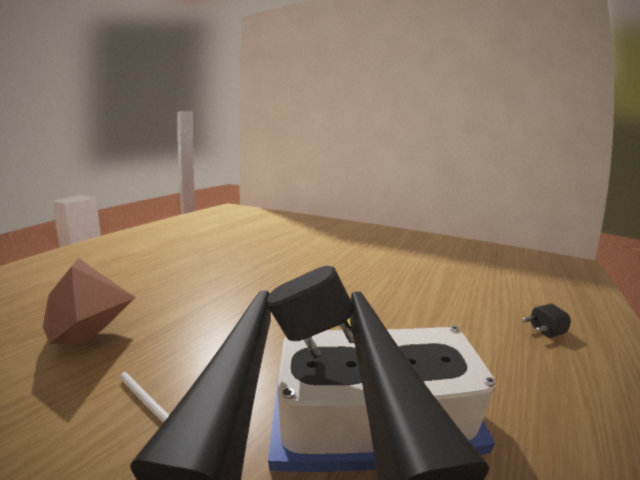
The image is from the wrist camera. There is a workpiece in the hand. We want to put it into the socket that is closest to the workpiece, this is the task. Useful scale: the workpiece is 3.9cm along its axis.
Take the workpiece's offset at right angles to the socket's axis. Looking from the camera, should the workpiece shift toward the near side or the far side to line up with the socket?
Near side

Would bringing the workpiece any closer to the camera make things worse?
No

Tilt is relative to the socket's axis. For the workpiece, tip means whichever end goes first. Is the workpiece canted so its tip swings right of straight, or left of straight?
Right

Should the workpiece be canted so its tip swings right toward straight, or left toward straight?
Left

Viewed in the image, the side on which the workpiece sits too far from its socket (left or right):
Right
